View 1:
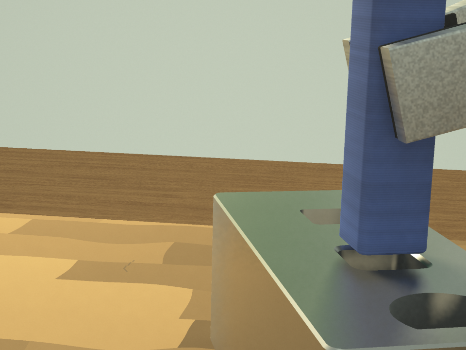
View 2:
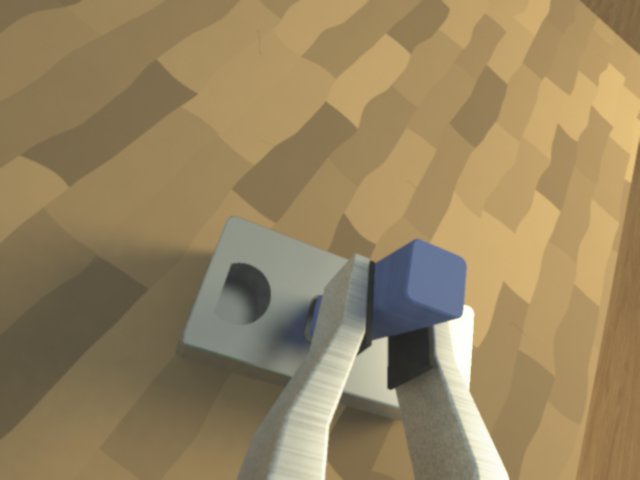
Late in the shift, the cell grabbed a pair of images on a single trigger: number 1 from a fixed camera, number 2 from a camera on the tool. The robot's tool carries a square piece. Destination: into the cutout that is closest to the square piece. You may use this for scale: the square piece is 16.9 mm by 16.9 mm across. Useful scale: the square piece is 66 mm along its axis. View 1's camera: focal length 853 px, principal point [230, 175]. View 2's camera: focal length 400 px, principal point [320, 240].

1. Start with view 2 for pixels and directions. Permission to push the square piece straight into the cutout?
Yes. It's lined up and straight, so push it straight in.
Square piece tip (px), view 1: [381, 244]
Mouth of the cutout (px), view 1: [381, 256]
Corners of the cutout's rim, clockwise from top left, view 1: [334, 246], [402, 244], [432, 266], [358, 269]
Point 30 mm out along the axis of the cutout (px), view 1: [390, 131]
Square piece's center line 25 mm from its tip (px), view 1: [388, 140]
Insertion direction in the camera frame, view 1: [-0.03, 0.98, 0.21]
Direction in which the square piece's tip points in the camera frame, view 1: [-0.03, 0.98, 0.21]
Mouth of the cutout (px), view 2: [329, 323]
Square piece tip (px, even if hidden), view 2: [332, 321]
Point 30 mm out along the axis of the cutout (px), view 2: [364, 308]
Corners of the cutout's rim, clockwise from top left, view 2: [314, 295], [353, 309], [345, 352], [303, 338]
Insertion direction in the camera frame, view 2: [-0.36, 0.34, 0.87]
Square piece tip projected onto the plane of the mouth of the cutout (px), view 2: [329, 322]
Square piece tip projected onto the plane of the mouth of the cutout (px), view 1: [380, 256]
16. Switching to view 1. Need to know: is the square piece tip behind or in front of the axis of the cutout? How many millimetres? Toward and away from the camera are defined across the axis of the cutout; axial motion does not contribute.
0.2 mm in front
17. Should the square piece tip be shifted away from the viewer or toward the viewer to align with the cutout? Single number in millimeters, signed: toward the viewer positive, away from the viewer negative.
-0.2
